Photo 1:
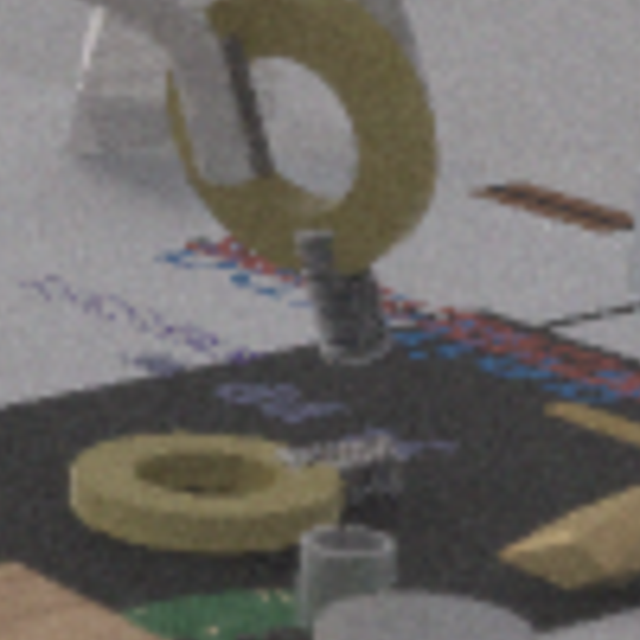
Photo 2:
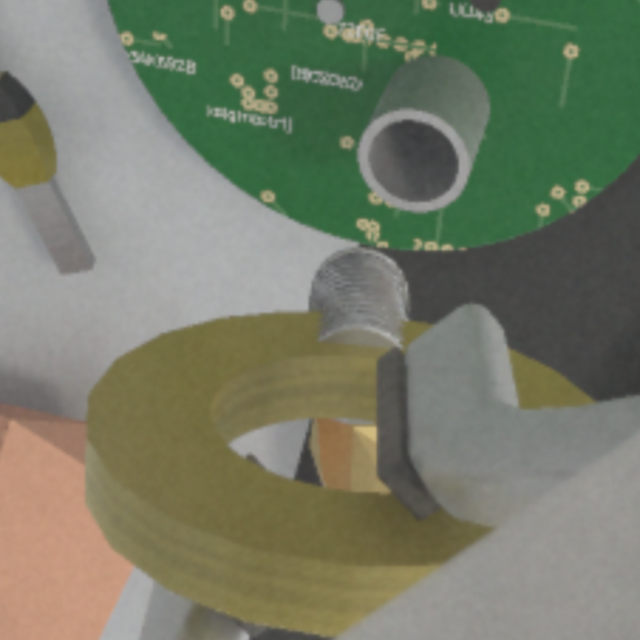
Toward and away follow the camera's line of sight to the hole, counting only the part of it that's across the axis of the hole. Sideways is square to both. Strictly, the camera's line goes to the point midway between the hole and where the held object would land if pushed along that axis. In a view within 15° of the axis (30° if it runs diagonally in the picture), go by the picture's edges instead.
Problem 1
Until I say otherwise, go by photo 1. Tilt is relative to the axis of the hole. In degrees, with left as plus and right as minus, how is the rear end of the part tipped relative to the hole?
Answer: +17°

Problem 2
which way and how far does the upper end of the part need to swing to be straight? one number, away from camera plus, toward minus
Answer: +4°

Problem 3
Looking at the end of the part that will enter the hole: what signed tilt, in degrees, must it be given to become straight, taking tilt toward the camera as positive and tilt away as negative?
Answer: 4°
